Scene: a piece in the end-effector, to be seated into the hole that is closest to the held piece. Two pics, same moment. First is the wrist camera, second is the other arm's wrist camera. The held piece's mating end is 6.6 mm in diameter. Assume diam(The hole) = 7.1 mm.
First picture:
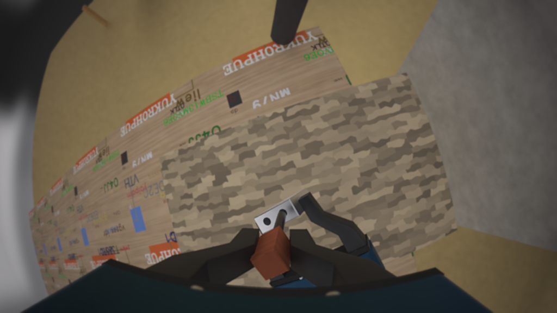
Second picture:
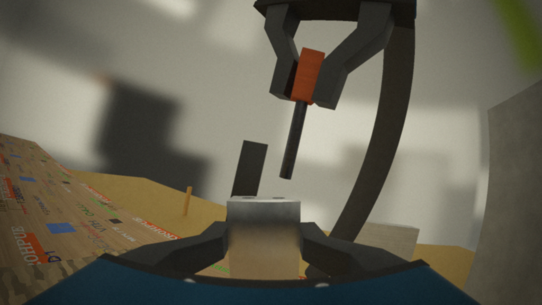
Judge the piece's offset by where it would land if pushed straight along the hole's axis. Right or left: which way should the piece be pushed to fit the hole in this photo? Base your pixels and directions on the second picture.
It should be pushed to the left.

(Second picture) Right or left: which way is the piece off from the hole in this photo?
It's off to the right.

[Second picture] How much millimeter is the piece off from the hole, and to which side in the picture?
3.4 mm to the right

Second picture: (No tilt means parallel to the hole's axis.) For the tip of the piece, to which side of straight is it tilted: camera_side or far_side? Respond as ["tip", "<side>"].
["tip", "far_side"]

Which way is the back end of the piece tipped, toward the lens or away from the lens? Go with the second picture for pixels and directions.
Toward the lens

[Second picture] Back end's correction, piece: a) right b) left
b
